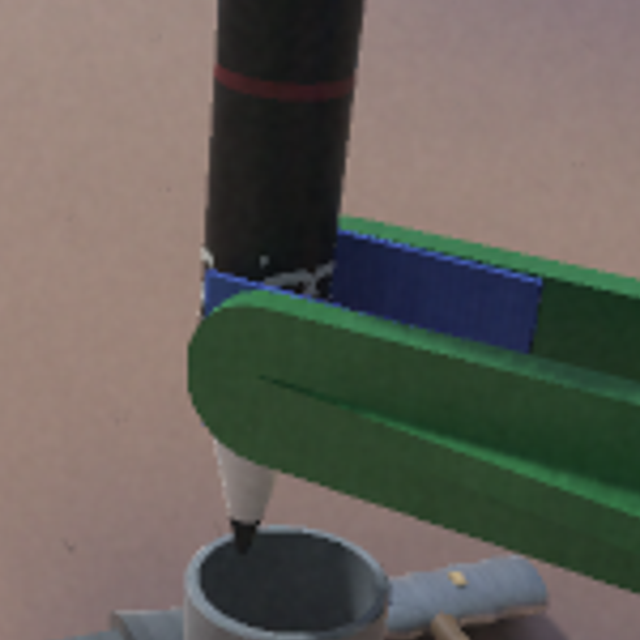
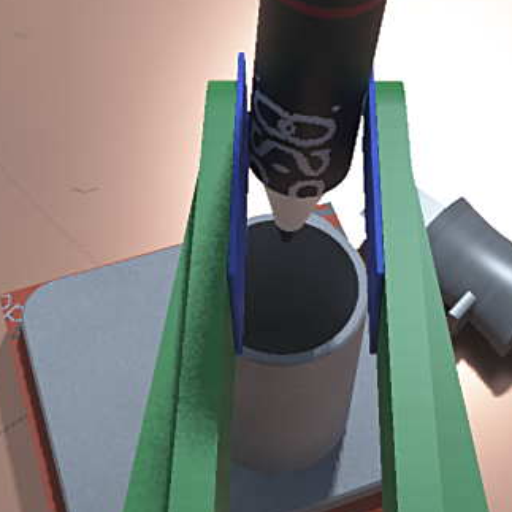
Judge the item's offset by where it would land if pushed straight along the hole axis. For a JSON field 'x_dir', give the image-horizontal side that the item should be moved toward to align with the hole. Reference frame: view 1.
right
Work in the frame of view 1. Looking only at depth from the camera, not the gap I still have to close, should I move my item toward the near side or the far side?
Toward the near side.
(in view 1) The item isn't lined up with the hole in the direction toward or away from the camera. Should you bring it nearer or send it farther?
Nearer
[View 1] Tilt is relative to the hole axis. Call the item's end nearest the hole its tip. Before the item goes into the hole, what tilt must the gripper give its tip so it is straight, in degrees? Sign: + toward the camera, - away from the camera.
-3°
